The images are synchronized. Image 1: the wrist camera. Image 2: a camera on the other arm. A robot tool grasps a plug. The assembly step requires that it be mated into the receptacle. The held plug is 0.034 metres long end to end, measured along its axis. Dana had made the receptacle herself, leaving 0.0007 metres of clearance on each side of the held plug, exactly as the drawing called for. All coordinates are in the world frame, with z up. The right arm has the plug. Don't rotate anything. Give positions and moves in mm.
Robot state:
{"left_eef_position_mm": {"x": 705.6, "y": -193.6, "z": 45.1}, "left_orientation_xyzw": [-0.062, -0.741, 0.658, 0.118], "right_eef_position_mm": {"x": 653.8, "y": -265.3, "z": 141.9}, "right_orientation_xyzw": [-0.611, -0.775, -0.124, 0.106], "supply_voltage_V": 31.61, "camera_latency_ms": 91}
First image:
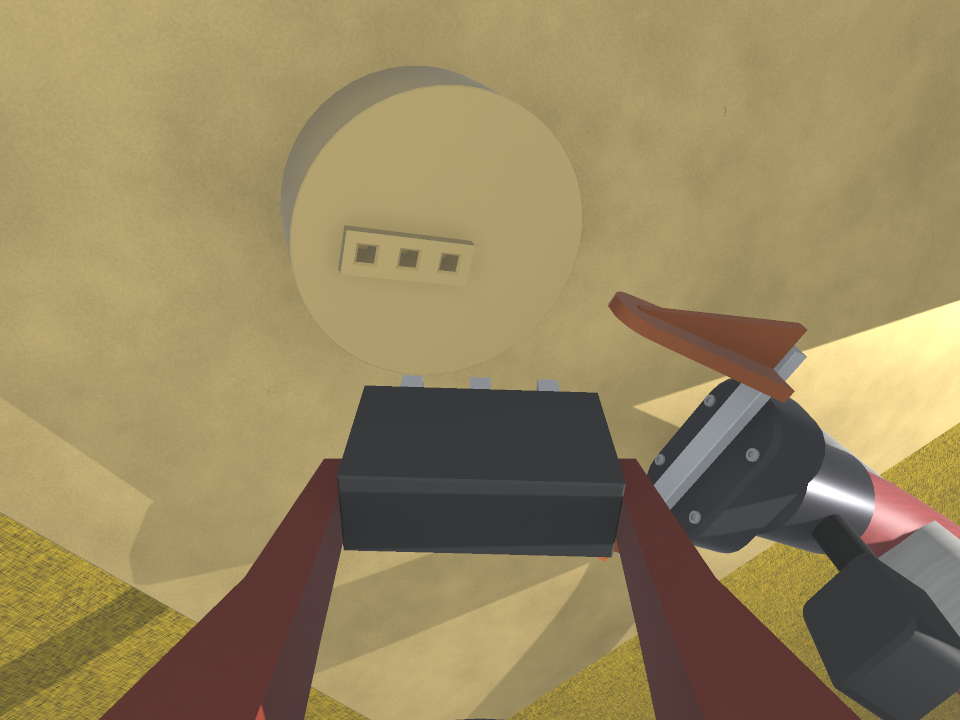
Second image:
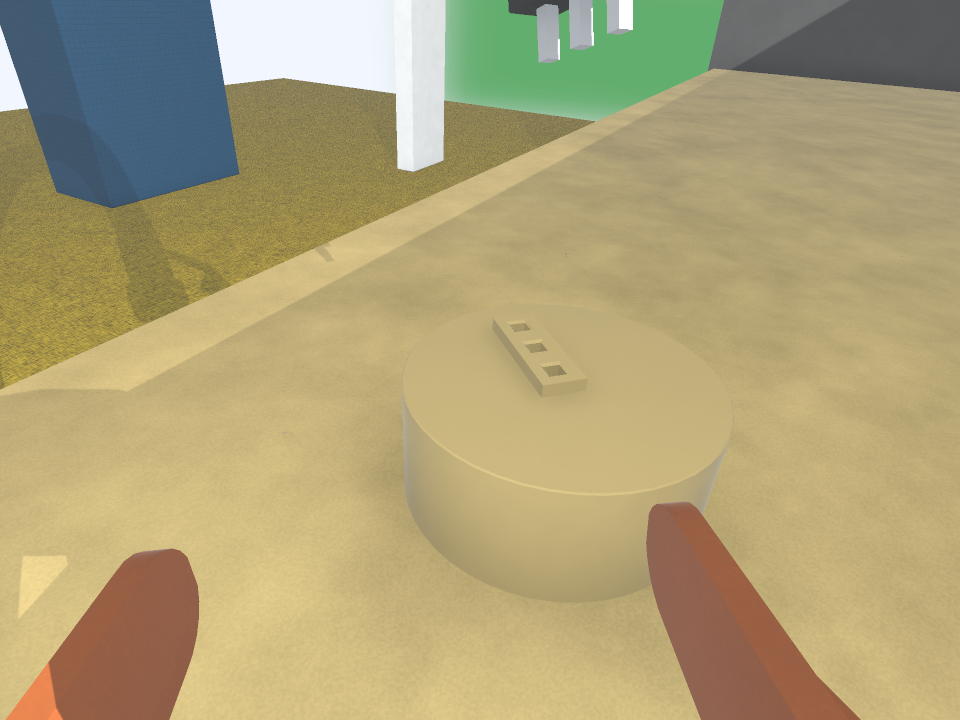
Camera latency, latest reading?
91 ms
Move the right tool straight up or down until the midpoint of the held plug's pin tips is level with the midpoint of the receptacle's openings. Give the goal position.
{"x": 653.8, "y": -265.3, "z": 68.6}
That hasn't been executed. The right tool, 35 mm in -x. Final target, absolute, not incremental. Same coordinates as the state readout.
{"x": 618.8, "y": -265.3, "z": 141.9}
